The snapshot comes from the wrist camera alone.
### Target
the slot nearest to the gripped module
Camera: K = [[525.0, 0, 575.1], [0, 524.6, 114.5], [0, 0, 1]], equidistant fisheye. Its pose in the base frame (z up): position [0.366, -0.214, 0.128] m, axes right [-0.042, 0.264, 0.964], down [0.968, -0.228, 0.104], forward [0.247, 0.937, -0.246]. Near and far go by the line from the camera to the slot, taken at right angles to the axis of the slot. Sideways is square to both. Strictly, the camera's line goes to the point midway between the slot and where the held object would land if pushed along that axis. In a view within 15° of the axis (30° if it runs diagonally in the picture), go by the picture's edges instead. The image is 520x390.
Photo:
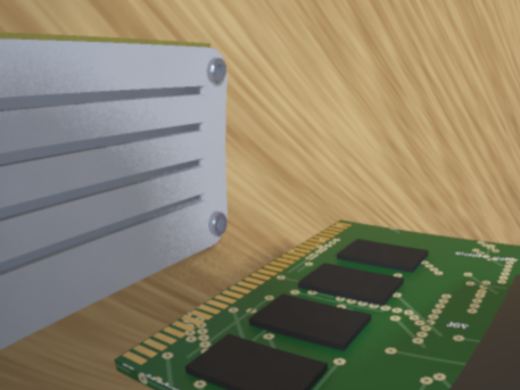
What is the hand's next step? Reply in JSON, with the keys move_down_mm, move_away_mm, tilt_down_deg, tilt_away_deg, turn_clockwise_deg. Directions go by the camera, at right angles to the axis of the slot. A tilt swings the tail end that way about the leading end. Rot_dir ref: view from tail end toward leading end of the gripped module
{"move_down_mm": -0.2, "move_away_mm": 0.1, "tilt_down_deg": 0, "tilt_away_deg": 0, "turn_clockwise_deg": 0}
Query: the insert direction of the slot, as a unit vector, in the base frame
[-0.04, -0.23, -0.97]
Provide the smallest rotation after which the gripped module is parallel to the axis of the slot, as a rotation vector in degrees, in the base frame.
[-1, 0, 0]
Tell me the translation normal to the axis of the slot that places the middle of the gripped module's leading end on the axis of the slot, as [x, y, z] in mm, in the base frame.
[-0.1, 0.2, -0.1]
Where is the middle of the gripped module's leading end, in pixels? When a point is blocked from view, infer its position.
(255, 275)
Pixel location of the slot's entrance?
(109, 229)
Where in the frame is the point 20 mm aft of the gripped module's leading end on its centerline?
(360, 300)
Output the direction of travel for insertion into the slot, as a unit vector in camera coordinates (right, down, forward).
[-1.00, -0.09, 0.01]
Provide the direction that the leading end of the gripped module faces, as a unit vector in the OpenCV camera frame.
[-1.00, -0.09, 0.02]
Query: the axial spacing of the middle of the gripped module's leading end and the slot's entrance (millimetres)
39.6
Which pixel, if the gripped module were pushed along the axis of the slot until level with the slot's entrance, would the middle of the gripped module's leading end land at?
(108, 230)
